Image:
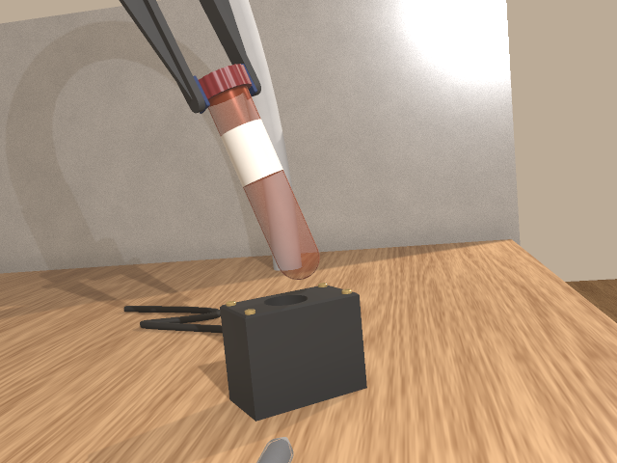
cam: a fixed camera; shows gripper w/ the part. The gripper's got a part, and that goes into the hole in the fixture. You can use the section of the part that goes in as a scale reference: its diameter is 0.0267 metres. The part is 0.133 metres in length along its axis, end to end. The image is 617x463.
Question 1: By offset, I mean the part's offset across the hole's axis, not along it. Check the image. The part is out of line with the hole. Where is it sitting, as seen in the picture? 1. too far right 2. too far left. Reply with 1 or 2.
1
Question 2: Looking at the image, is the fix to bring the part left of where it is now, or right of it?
The fix is to bring it left.
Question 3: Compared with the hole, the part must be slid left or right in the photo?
Left
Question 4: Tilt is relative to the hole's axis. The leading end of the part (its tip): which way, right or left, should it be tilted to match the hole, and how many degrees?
Left, 18°
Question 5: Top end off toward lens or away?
away
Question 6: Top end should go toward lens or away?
toward
